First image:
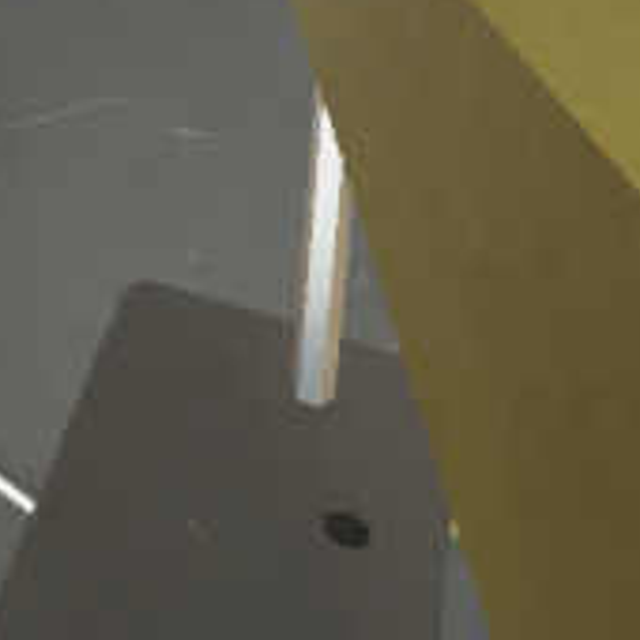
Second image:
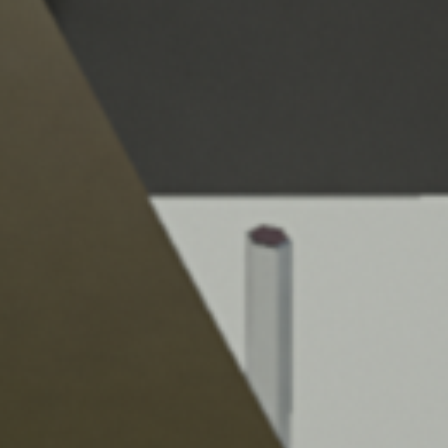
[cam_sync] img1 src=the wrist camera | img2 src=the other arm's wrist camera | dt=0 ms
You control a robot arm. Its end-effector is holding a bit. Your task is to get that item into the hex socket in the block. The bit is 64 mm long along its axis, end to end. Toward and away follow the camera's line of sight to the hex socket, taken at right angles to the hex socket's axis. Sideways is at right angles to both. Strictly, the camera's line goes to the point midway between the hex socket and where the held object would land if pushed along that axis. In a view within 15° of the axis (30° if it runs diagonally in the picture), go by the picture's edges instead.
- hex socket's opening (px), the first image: (346, 525)
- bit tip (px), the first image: (312, 392)
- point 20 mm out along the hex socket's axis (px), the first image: (372, 275)
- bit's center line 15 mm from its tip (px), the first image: (328, 210)
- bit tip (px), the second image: (269, 234)
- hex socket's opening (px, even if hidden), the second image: (327, 147)
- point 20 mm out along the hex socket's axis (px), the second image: (313, 436)
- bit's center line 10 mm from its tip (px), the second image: (268, 373)
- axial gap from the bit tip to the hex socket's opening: 7.8 mm
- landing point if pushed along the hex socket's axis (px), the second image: (274, 122)
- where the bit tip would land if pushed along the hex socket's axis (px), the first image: (302, 486)
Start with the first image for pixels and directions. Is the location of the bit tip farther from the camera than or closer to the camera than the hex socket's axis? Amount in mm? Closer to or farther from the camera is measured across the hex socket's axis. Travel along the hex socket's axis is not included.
farther, 2.5 mm
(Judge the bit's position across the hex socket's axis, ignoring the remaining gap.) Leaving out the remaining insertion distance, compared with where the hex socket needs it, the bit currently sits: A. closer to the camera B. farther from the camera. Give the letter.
B
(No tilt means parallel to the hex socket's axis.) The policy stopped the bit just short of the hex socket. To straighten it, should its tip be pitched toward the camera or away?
Its tip should be pitched toward the camera.
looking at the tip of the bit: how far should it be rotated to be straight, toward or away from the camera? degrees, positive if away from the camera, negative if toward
-2°
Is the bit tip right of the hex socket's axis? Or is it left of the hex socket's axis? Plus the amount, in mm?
left, 3.2 mm
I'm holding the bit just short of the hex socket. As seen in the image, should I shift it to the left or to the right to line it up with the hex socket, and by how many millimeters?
To the right, 3.2 mm
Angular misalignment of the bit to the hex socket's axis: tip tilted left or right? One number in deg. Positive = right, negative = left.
0
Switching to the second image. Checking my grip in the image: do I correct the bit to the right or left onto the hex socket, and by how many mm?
Right, 3.3 mm
